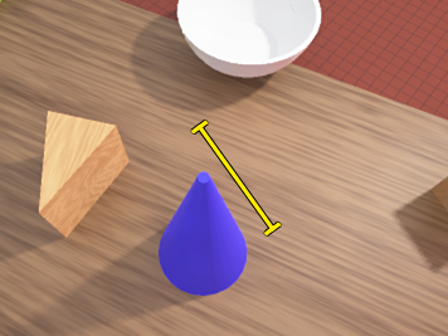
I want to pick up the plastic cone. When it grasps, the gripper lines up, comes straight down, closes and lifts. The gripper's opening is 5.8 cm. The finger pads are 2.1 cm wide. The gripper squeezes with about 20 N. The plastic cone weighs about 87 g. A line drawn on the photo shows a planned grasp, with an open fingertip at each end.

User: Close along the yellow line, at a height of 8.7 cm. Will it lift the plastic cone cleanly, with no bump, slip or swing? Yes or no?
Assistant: No
